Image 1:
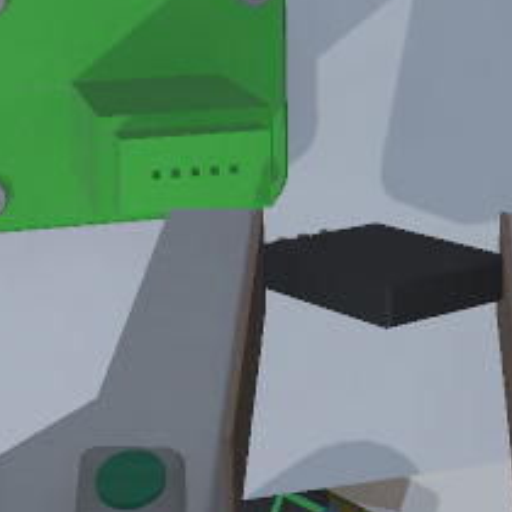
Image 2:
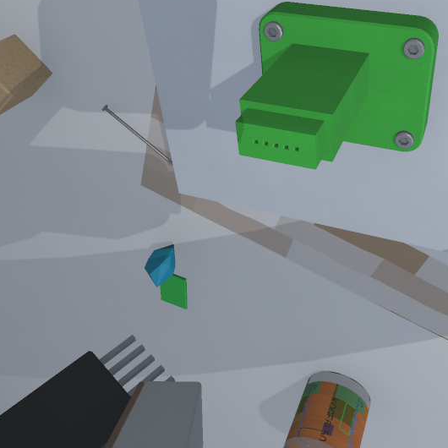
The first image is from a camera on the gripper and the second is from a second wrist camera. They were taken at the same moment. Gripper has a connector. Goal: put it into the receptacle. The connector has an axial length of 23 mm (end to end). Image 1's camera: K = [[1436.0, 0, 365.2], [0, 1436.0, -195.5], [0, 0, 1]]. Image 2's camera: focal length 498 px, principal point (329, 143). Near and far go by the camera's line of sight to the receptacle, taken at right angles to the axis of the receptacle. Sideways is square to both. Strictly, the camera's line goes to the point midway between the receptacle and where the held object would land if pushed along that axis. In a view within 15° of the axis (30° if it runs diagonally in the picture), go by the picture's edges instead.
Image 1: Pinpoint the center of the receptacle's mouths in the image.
(196, 171)
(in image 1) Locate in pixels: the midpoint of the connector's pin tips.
(279, 241)
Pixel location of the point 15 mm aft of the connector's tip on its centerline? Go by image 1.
(384, 272)
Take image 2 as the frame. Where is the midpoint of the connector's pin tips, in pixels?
(153, 357)
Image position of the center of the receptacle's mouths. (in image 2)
(275, 145)
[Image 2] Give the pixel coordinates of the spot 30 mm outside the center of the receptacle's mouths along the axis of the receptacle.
(213, 232)
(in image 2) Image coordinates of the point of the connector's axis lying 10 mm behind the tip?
(90, 408)
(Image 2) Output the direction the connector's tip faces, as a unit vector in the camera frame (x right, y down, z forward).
[0.65, -0.43, 0.63]
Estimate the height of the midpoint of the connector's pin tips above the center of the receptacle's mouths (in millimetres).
53
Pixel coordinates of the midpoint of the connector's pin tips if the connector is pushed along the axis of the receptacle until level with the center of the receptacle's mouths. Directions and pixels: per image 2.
(284, 159)
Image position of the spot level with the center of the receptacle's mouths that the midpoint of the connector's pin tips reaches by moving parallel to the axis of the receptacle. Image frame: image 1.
(181, 145)
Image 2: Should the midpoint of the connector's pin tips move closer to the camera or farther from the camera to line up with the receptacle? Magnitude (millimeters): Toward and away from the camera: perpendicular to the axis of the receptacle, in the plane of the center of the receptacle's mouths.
2 mm closer
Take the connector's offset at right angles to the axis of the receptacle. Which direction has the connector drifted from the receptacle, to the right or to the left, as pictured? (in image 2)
It has drifted to the right.
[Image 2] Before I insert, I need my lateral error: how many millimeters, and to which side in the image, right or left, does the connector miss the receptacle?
3 mm, right
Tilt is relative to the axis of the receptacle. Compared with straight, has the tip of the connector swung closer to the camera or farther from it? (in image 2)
closer
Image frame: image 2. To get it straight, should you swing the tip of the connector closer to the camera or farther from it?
farther
